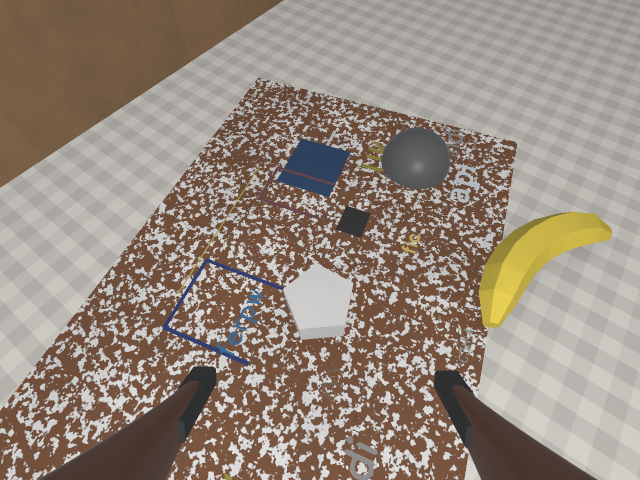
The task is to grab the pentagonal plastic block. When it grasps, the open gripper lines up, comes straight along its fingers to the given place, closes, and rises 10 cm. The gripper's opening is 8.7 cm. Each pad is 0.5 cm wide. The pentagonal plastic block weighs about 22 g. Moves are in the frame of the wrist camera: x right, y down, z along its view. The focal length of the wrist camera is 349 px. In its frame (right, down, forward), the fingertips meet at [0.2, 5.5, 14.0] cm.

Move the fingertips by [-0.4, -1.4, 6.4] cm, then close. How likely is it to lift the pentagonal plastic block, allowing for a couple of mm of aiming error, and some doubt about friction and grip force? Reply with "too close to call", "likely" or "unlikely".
likely

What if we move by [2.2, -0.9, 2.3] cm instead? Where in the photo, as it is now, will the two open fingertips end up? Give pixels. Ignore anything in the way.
[277, 336] and [464, 338]

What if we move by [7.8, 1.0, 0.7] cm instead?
[406, 392] and [614, 396]

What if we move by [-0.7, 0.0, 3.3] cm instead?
[221, 349] and [397, 352]

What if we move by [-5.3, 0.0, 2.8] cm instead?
[124, 353] and [304, 356]
